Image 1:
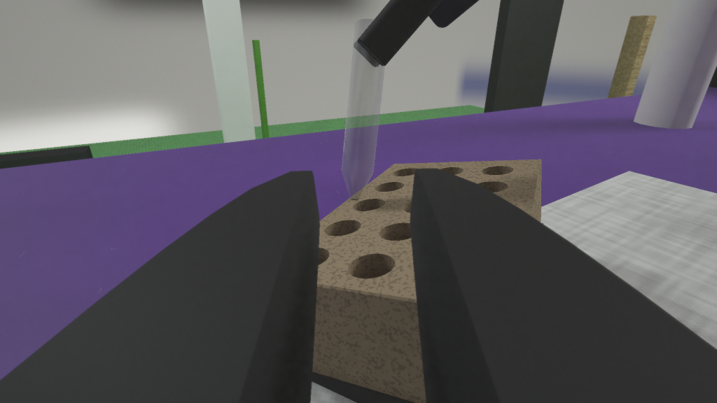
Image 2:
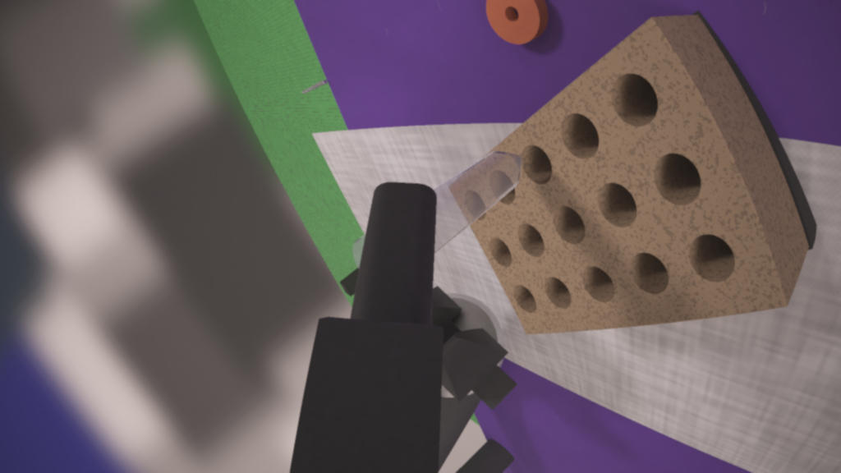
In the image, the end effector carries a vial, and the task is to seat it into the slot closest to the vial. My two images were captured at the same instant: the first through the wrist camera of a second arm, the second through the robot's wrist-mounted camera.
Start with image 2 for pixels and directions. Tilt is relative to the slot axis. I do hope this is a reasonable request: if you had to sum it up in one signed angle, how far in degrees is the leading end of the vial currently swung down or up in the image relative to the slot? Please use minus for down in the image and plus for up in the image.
+7°
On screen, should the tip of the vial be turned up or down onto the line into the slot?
down
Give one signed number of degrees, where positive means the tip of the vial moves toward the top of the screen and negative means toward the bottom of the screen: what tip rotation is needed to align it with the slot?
-7
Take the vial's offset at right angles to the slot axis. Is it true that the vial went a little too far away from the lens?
Yes
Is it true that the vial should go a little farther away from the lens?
No
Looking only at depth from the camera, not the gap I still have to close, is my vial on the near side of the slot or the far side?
It's on the far side.
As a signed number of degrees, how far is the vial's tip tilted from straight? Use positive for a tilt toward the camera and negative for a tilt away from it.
-17°
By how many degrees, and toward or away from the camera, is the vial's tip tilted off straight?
17 degrees, away from the camera.
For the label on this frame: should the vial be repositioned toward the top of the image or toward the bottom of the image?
Bottom
